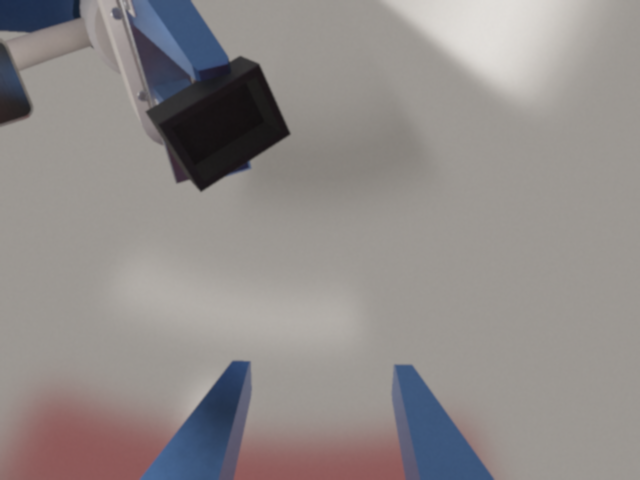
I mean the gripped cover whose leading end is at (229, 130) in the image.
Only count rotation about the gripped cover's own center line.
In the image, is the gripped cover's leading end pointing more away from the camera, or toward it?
toward
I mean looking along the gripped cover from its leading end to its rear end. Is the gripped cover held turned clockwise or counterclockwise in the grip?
counterclockwise
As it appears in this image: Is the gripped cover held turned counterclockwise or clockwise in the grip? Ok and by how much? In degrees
15° counterclockwise
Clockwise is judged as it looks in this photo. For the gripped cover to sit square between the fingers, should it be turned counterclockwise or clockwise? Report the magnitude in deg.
15° clockwise
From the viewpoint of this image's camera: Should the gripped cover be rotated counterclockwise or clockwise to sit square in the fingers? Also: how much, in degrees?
15° clockwise
